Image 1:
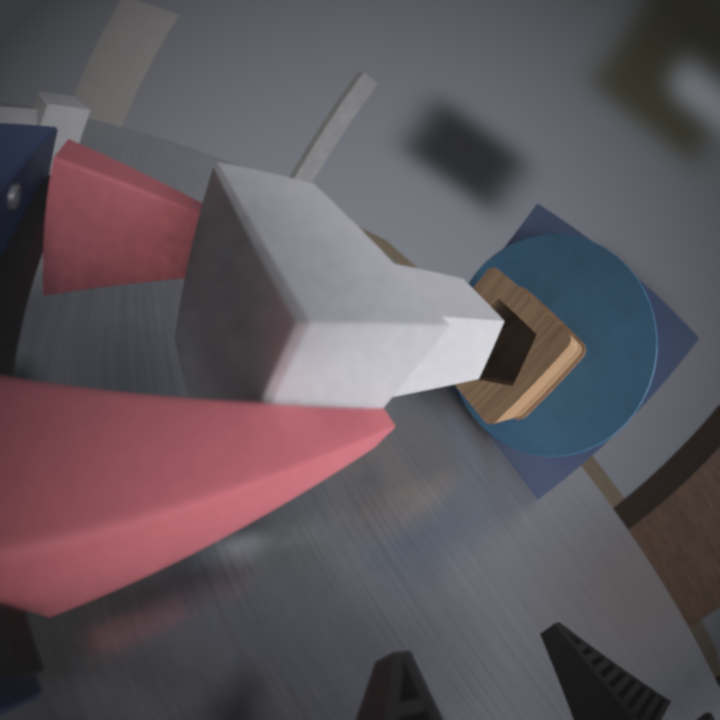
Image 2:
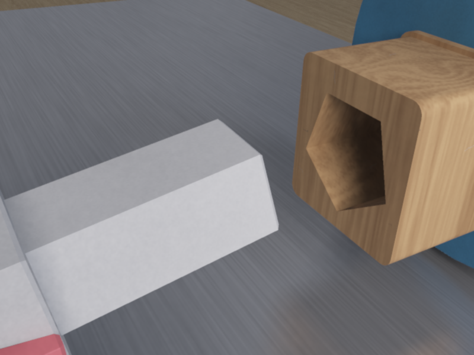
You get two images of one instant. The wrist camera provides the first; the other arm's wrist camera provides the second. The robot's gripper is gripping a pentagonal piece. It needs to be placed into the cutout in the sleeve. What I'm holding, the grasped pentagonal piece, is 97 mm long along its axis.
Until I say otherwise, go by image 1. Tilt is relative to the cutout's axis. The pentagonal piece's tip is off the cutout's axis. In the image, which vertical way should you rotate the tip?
Down

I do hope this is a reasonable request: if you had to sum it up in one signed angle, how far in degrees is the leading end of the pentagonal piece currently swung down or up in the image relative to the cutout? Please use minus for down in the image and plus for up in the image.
+9°

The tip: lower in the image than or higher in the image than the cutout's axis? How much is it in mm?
1.3 mm higher

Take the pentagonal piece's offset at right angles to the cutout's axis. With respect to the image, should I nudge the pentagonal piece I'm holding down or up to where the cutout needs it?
down

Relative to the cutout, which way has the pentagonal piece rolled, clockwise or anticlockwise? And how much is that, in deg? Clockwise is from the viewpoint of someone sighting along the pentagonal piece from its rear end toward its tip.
3° clockwise

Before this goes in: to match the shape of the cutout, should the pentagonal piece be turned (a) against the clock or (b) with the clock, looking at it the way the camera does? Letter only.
a
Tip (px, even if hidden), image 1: [459, 330]
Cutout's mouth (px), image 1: [493, 344]
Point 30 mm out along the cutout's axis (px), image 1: [468, 336]
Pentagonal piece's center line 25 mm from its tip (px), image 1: [420, 330]
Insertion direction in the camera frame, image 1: [0.70, 0.08, 0.71]
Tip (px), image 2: [245, 178]
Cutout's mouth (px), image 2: [345, 156]
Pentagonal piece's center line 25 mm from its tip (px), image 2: [173, 209]
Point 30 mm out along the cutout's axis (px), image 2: [272, 175]
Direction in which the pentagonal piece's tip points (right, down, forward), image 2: [0.85, -0.37, 0.36]
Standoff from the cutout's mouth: 40.4 mm
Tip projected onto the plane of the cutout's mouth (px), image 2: [345, 152]
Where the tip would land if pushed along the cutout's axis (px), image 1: [495, 341]

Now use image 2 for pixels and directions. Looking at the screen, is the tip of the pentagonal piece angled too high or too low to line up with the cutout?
Too high
